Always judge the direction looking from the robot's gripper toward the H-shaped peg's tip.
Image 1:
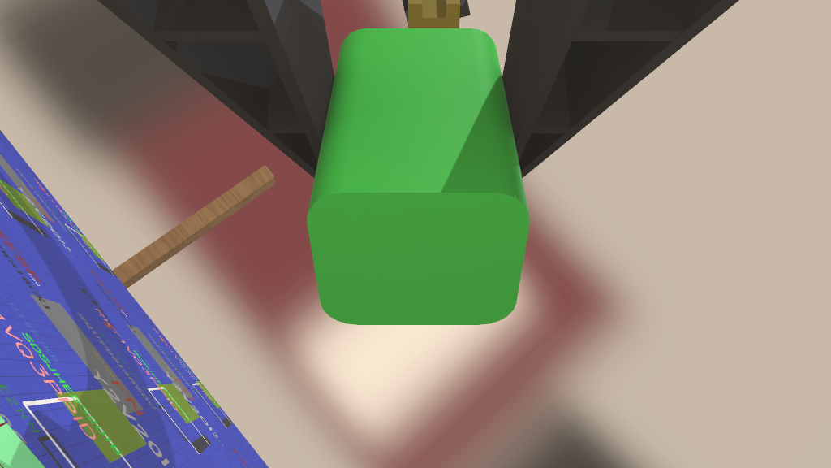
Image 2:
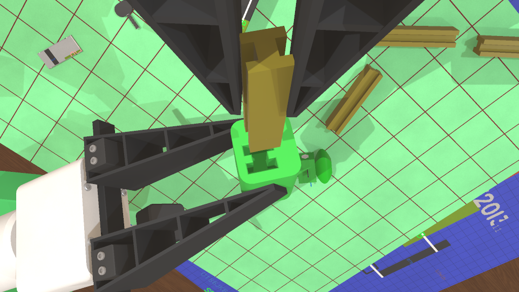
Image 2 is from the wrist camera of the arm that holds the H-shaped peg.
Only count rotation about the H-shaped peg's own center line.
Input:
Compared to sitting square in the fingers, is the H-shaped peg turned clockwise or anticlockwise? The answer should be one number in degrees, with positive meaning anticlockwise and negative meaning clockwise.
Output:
14.9
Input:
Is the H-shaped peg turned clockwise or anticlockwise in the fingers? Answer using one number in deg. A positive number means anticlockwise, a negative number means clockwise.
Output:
14.9
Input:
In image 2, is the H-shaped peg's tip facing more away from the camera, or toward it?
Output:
Away
